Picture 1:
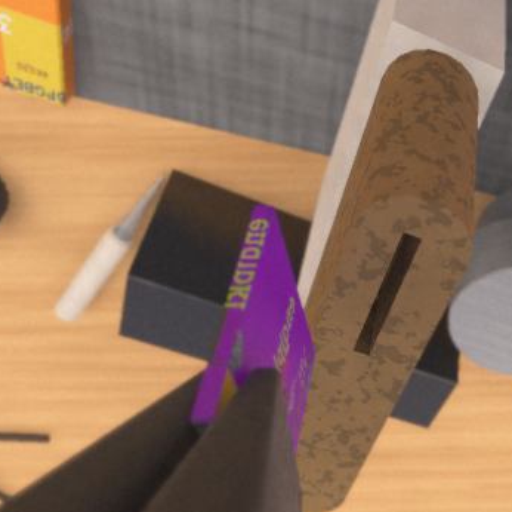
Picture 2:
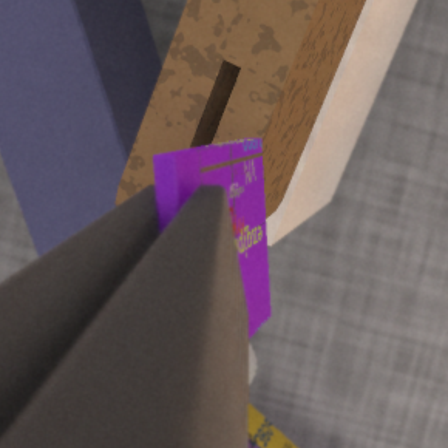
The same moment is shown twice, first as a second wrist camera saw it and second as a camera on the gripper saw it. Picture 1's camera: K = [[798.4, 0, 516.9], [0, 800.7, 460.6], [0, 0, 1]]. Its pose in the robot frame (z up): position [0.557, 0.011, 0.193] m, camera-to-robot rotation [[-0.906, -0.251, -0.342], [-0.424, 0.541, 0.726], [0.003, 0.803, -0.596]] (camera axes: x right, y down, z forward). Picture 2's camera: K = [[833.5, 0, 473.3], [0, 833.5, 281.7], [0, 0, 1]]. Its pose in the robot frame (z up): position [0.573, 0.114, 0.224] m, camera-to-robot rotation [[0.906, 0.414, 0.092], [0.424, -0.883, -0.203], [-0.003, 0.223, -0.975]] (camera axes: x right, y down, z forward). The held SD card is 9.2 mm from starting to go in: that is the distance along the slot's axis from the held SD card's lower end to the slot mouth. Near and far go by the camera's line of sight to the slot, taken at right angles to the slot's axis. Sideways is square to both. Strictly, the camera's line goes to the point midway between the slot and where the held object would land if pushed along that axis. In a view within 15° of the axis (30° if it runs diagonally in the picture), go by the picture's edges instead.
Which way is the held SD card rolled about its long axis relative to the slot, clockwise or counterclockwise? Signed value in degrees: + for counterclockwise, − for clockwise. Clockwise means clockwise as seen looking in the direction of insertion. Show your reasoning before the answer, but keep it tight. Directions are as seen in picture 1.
Across its leading end, its midline runs from x=280, y=285 to x=296, y=284
Matched to the slot, that would run from x=280, y=282 to x=296, y=287
So it's rolled about 25° counterclockwise
So: 25
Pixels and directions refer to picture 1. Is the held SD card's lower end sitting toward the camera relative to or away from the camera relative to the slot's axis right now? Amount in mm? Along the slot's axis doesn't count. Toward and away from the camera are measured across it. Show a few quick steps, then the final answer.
Picture 1: leading end at x=288, y=285, slot at x=384, y=298
Picture 2: leading end at x=259, y=228, slot at x=200, y=144
Let g be the gap along the axis, d the offset away from picture 1's camera, and s the offset to the right in picture 1
s ≈ -12.8 mm
In picture 1 it looks 0.4 mm out along the axis: 0.68 g + 0.73 d + 0.06 s = 0.4
In picture 2 it looks 12.2 mm across the axis (down is positive): -0.88 d - 0.48 s = 12.2
Solving: g = 9.1 mm, d = -6.9 mm
So: 6.9 mm toward
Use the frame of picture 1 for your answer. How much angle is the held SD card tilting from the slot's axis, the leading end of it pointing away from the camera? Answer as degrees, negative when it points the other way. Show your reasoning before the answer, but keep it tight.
If it were straight, the held SD card would be seen about 43° from end-on
It's seen about 43° from end-on
Its tail end leans 43 - 43 = 0°
So: 0
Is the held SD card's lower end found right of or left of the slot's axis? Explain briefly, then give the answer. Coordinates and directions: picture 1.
Leading end at x=288, y=285, slot at x=384, y=298
Gap along the axis ≈ 9.2 mm
Pushed straight in, it lands at x=300, y=239
Its miss has a component of 94.6 px left
Scale that way ≈ 7.41 px/mm
Offset = 94.6 / 7.41 = 12.8 mm
So: Left
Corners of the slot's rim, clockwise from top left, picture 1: x=403, y=232, x=422, y=239, x=369, y=355, x=352, y=350
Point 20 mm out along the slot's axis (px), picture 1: x=370, y=404
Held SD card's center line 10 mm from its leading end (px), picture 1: x=275, y=341
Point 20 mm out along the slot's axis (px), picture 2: x=146, y=155
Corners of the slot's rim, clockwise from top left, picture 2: x=223, y=59, x=241, y=67, x=179, y=226, x=162, y=218
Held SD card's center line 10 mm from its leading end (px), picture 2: x=237, y=241
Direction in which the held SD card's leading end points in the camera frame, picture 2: [0.01, -0.22, 0.98]
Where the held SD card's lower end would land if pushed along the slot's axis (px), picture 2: x=275, y=218
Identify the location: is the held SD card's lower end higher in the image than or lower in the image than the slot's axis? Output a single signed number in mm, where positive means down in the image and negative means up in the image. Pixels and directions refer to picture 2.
13.4
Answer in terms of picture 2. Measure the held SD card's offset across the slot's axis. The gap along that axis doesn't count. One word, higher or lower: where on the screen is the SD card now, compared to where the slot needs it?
lower
